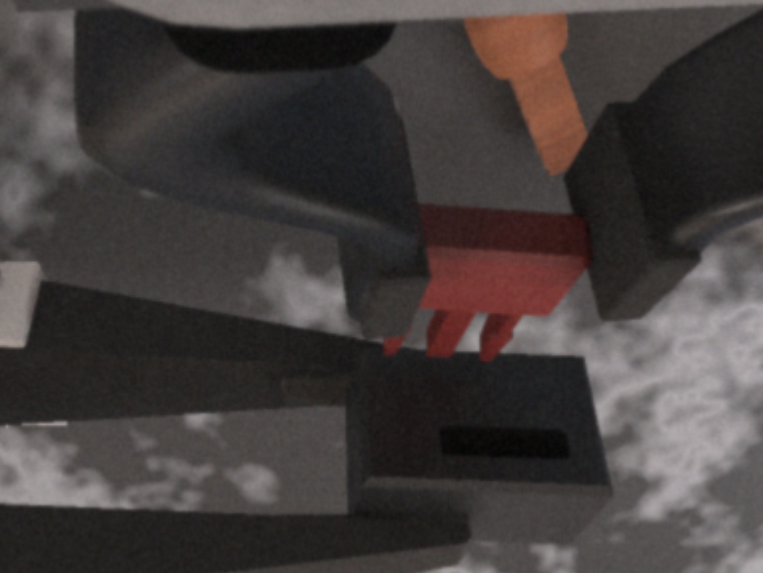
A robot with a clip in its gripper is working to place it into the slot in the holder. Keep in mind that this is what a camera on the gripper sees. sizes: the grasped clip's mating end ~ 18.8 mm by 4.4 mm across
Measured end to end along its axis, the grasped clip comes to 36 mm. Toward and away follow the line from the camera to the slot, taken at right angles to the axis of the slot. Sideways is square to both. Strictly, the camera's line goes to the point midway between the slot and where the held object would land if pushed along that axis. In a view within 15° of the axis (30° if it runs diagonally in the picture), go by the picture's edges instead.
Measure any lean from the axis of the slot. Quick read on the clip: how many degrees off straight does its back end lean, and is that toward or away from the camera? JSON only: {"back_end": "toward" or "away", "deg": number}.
{"back_end": "toward", "deg": 11}

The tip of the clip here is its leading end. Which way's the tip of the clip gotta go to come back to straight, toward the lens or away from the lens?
Toward

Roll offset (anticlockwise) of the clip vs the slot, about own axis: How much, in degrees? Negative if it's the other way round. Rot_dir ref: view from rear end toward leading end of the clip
-2

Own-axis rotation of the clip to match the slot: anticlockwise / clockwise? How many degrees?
Anticlockwise, 2 degrees

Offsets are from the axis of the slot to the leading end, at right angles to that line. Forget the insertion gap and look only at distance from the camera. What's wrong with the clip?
Too far from the camera.

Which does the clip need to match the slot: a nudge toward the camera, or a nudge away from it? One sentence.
It needs a nudge toward the camera.

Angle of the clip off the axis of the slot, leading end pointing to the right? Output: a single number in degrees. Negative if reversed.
-5

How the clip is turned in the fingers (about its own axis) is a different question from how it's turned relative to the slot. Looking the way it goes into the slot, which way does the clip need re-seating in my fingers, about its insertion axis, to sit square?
Counterclockwise

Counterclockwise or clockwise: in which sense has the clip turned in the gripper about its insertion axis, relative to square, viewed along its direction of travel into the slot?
Clockwise
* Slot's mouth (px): (504, 442)
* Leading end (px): (437, 344)
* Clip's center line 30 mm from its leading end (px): (486, 253)
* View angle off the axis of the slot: 32 degrees
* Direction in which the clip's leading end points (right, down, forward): [-0.04, 0.39, 0.92]
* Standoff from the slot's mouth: 4.2 mm
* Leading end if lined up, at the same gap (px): (511, 428)
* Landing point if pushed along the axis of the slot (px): (432, 359)
